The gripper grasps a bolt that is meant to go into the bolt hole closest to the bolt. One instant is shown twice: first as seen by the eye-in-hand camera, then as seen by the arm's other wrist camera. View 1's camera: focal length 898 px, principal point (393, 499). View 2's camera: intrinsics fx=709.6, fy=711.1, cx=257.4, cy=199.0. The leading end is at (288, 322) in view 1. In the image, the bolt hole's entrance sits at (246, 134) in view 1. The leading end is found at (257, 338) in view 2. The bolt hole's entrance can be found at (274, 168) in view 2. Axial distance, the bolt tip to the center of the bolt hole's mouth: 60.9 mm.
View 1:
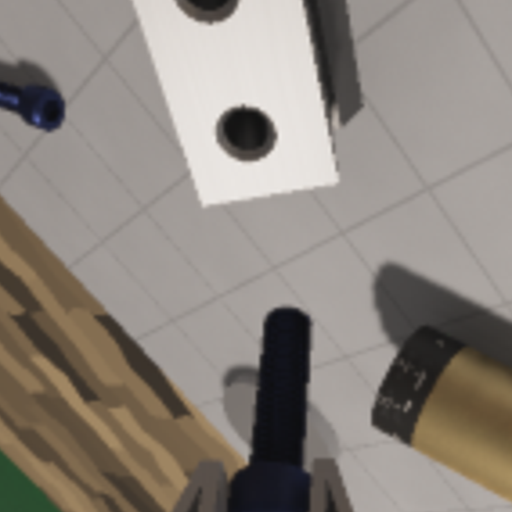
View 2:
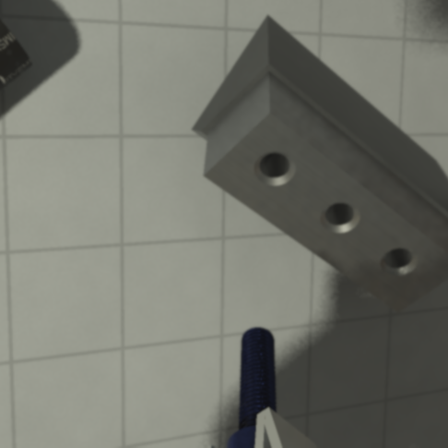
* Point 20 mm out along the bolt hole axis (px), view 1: (245, 189)
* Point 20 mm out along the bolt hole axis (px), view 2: (275, 210)
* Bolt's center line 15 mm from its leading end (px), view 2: (257, 385)
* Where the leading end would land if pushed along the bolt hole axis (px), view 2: (258, 184)
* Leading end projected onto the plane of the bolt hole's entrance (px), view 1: (282, 127)
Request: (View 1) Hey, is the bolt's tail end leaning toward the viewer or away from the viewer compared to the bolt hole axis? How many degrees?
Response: 6 deg away
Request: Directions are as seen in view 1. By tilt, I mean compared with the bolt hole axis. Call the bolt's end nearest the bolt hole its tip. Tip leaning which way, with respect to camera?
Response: Toward the camera.
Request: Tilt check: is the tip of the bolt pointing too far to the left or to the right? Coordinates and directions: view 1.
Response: right
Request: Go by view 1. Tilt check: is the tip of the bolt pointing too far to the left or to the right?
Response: right
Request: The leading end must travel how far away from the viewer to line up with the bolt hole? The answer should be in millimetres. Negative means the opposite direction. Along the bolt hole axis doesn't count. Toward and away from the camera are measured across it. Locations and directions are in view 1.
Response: 1.9
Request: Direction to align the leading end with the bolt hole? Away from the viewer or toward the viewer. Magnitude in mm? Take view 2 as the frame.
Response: 5.6 mm toward
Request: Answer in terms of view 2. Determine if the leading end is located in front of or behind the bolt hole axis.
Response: Behind
